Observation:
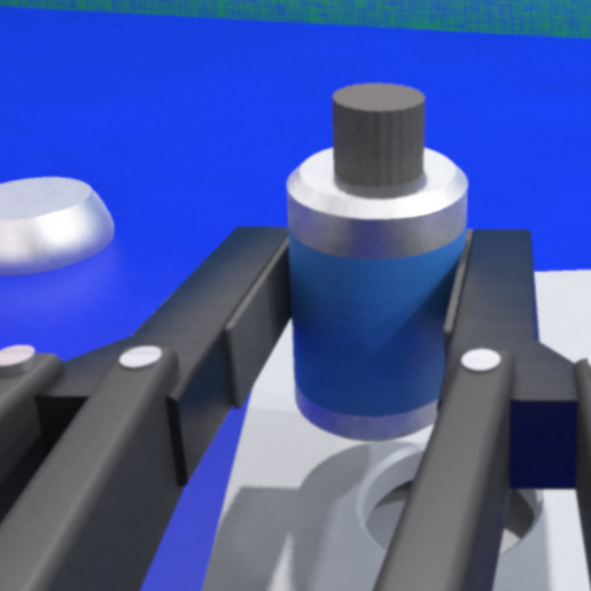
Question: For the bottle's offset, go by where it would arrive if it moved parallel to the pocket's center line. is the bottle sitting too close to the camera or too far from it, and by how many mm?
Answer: too far from the camera, 8.2 mm
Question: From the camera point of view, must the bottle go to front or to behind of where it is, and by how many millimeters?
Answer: To front, 8.2 mm
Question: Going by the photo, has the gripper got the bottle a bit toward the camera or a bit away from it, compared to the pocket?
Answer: A bit away from the camera, 8.2 mm.
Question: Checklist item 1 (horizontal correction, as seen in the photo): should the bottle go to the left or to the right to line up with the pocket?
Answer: Right
